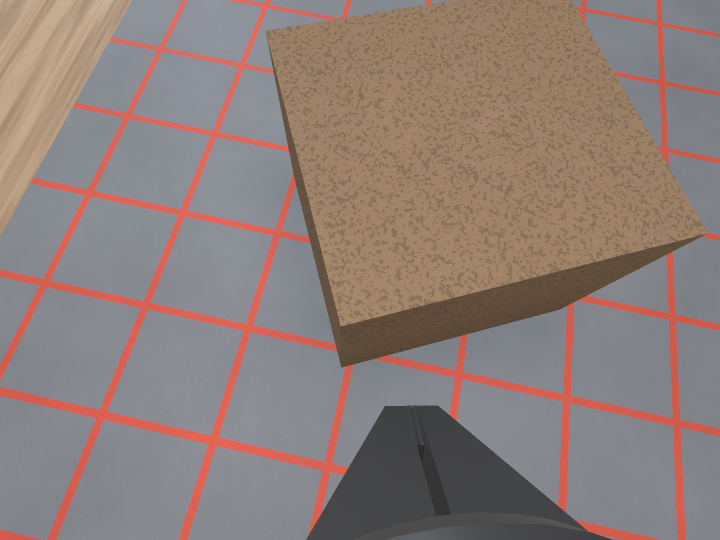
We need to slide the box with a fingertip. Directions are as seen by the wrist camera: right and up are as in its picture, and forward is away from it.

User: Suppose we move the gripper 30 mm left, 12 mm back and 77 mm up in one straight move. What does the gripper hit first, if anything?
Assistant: The box

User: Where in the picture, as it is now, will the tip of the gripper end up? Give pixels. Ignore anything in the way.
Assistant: (303, 143)

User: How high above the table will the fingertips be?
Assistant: 97 mm

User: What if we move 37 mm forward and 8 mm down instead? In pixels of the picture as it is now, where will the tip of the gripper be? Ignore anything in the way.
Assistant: (398, 402)

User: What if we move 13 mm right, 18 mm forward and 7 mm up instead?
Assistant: (441, 376)

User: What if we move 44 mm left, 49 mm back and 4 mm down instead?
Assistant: (197, 531)

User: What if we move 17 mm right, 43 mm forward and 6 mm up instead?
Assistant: (439, 363)

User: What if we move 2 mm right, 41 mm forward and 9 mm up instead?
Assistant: (402, 356)

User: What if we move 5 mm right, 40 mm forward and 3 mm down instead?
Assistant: (411, 388)

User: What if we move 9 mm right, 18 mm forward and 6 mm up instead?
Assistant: (429, 378)
